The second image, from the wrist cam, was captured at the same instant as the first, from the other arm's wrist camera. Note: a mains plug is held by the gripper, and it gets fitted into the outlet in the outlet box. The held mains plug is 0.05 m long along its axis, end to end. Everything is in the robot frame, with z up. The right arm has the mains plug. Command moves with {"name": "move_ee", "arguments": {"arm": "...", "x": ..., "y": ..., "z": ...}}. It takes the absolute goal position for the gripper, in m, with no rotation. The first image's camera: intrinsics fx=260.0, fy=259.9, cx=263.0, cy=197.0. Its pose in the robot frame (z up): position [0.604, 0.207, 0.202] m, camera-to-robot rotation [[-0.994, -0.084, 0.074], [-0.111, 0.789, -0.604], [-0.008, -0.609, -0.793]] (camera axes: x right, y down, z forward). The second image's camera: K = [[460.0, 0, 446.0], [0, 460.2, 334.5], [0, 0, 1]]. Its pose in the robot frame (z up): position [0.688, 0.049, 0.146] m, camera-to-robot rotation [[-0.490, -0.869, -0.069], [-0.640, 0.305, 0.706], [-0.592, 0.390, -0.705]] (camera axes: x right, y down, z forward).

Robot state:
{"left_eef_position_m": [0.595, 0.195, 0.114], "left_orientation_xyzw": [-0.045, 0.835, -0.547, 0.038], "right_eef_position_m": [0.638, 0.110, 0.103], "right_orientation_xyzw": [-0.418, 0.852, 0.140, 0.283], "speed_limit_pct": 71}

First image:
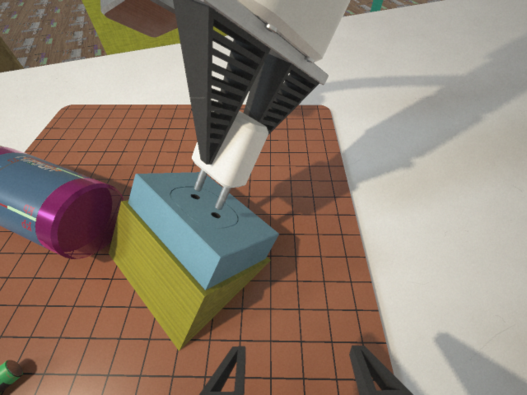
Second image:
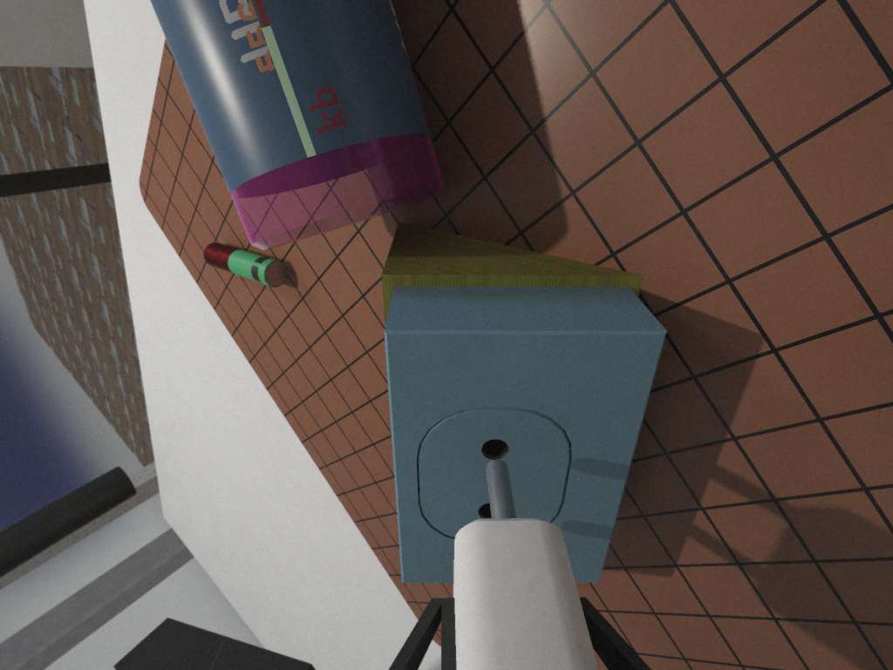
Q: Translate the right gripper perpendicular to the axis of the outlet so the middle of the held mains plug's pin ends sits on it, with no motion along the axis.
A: {"name": "move_ee", "arguments": {"arm": "right", "x": 0.638, "y": 0.110, "z": 0.103}}
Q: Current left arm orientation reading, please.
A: [-0.045, 0.835, -0.547, 0.038]
